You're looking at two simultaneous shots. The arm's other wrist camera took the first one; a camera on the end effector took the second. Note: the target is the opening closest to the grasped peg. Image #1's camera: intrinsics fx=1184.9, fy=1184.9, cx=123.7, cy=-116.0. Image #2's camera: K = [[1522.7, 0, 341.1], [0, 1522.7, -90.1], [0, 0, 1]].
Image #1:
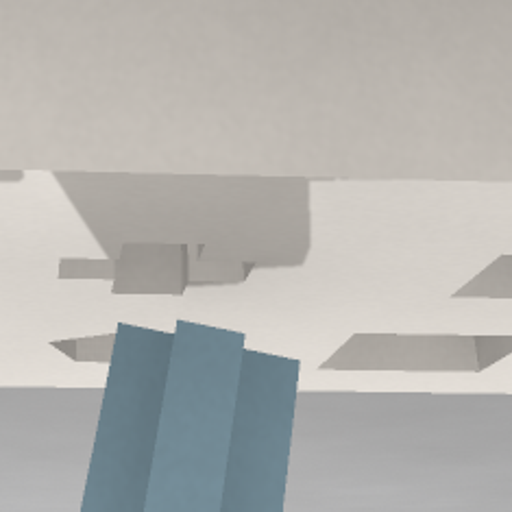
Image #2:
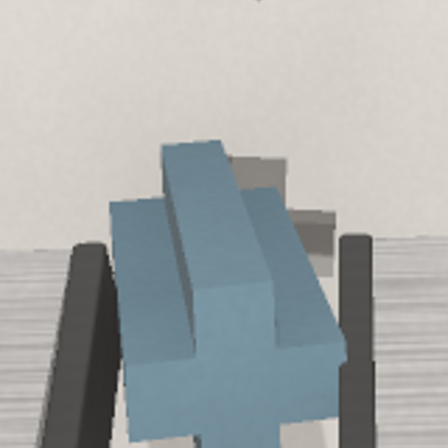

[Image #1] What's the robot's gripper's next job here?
Swing the grasped peg's back end 11° to the right, pivoting on its leading end. Twist it 5° clockwise, as seen from its back end. Shift the grasped peg 4.2 mm to the left and 3.7 mm nearer to the camera. Then push it straight in.
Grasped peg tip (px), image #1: (206, 348)
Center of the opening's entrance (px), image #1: (154, 270)
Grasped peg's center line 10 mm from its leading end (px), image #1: (186, 479)
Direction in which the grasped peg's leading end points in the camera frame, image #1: [0.20, -0.81, 0.55]
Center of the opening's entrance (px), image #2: (249, 240)
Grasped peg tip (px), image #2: (195, 223)
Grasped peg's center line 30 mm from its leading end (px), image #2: (230, 361)
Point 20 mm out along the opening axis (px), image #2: (228, 320)
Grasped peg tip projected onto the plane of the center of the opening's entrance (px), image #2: (202, 204)
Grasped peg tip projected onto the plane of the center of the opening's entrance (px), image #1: (204, 281)
